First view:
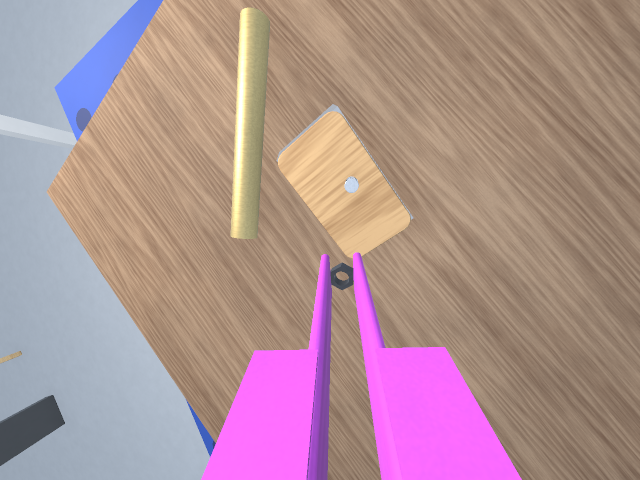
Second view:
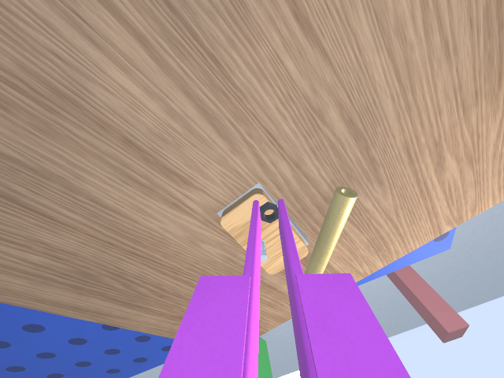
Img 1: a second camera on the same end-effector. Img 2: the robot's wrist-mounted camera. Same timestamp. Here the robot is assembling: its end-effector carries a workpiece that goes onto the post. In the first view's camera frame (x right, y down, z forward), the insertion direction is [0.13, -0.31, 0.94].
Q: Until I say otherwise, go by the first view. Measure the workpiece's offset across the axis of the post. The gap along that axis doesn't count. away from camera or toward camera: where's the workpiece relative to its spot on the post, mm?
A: away from camera, 38.0 mm

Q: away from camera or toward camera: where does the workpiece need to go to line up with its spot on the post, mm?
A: toward camera, 38.0 mm
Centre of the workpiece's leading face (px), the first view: (342, 273)
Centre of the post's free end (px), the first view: (351, 185)
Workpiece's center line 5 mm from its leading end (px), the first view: (341, 278)
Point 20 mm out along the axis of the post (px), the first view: (351, 191)
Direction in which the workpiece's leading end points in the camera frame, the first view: [0.22, -0.28, 0.94]
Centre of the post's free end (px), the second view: (262, 258)
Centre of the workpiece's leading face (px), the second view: (268, 210)
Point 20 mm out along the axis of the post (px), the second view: (264, 284)
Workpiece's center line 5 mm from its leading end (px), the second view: (269, 214)
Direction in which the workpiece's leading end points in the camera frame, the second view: [-0.10, -0.38, 0.92]
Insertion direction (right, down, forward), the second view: [-0.01, -0.36, 0.93]
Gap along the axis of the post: 4.2 mm
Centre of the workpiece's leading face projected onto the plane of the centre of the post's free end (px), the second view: (267, 206)
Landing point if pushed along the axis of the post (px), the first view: (343, 269)

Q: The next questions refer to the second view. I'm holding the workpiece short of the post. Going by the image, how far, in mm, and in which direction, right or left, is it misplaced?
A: 7.0 mm, right
